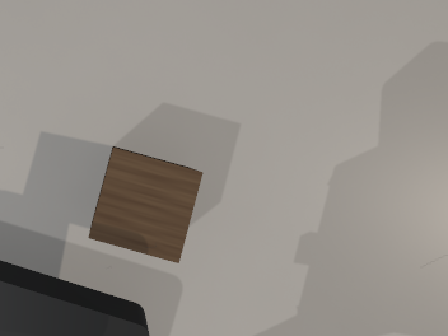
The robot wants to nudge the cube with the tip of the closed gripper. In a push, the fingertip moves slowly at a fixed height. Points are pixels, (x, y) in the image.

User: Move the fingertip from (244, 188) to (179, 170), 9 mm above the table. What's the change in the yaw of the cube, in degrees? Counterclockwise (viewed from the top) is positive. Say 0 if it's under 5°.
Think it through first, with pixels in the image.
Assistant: In the image, it goes mostly left.
The center of mass is at (142, 199).
The push's line passes above the center of mass.
Pushing left, above the center of mass, turns it counterclockwise.
Answer: 11
